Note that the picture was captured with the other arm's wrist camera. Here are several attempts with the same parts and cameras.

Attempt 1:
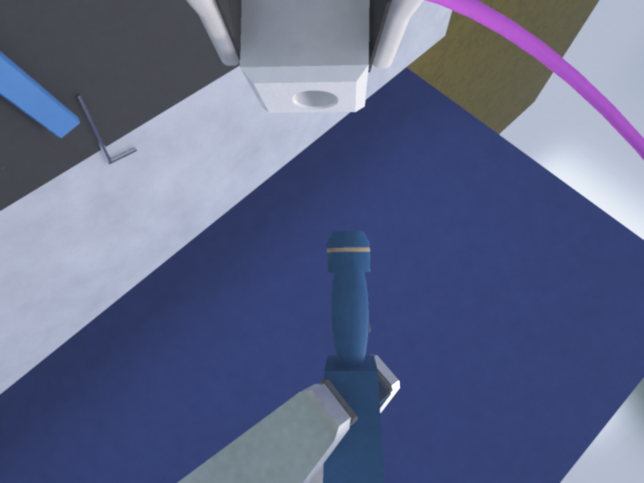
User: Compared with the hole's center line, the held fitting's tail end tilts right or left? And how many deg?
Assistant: right, 2°
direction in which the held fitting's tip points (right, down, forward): [-0.02, -1.00, 0.03]
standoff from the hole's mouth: 28 mm

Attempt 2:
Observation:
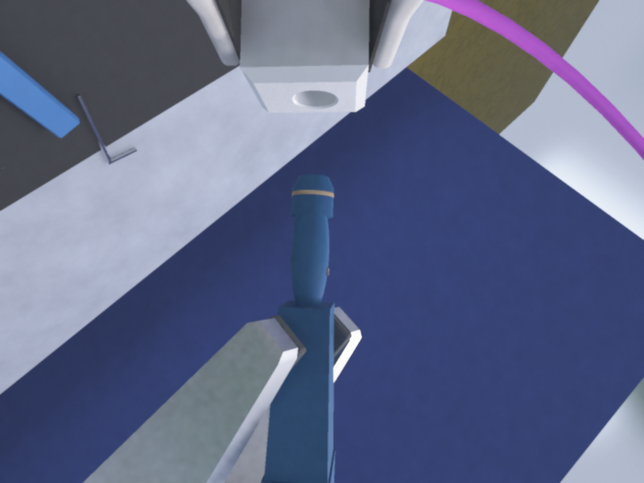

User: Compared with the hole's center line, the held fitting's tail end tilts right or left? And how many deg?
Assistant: left, 1°
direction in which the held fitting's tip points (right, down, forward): [0.04, -1.00, 0.03]
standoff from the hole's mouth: 16 mm

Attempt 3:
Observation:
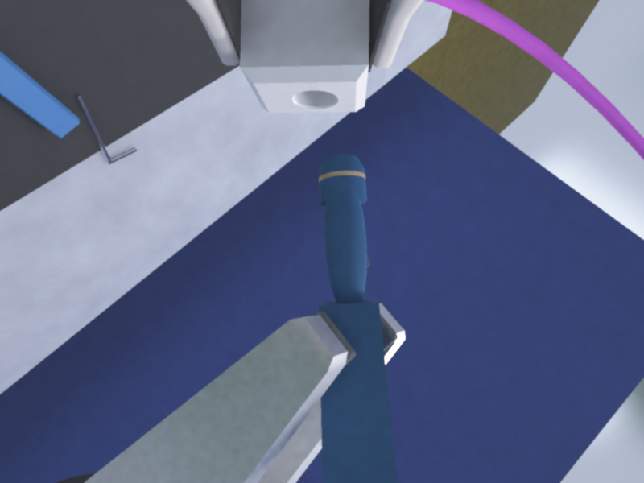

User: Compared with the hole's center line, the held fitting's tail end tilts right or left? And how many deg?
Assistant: right, 4°
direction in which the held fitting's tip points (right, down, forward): [-0.06, -0.99, 0.09]
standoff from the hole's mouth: 15 mm

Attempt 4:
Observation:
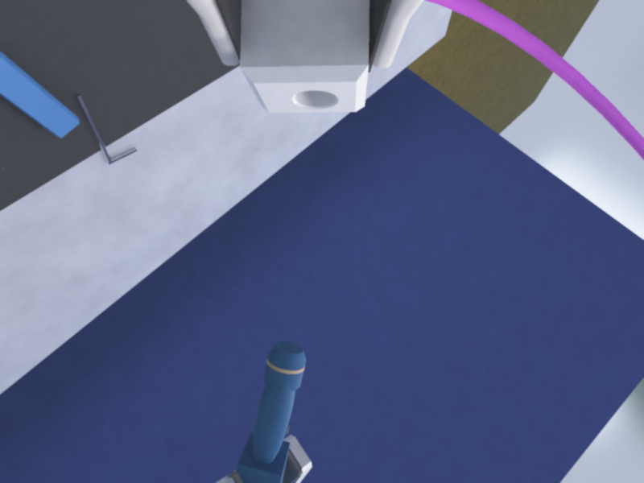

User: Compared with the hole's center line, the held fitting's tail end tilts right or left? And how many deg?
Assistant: left, 11°
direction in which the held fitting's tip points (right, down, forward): [0.22, -0.97, -0.14]
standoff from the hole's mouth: 53 mm

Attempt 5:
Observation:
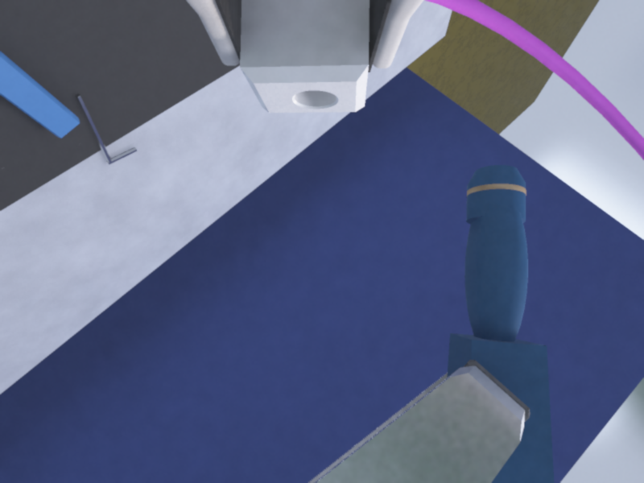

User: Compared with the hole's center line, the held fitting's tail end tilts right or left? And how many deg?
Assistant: left, 2°
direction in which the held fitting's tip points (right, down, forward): [0.07, -0.99, 0.14]
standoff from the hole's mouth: 19 mm

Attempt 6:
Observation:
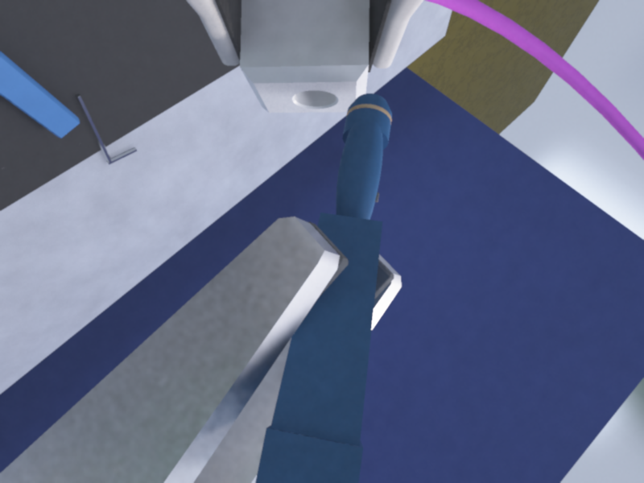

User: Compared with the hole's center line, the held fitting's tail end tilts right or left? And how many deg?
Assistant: left, 8°
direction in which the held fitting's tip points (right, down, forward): [0.18, -0.93, 0.31]
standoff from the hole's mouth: 3 mm

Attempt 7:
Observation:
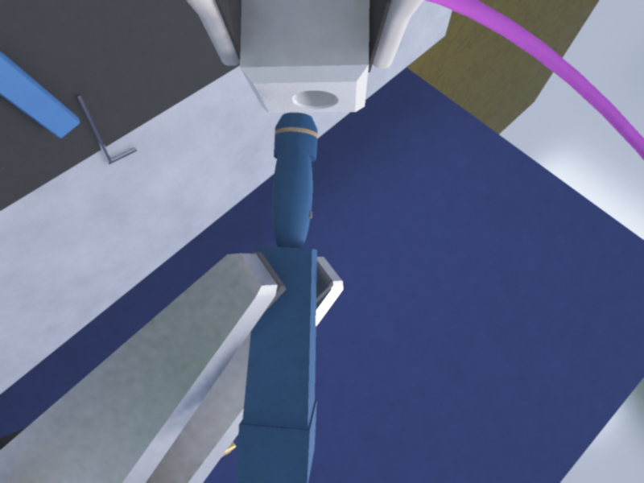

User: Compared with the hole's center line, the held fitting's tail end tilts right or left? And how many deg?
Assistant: left, 2°
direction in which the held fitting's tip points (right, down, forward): [0.05, -1.00, 0.03]
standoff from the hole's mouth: 5 mm

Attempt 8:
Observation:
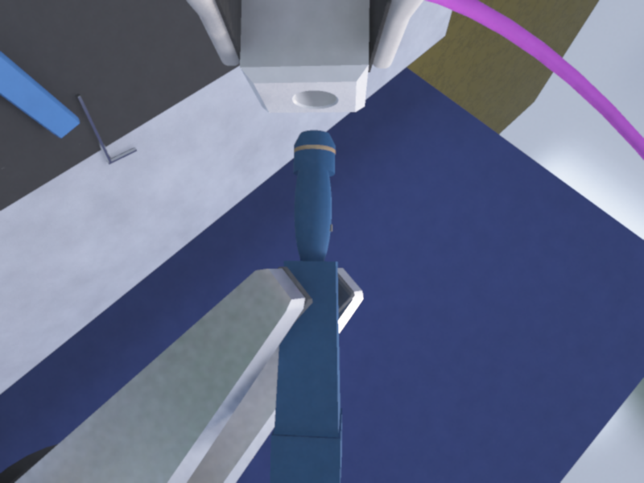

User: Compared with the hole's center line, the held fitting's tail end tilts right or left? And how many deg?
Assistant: 0°
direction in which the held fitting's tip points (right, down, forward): [0.02, -1.00, 0.04]
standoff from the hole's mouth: 7 mm
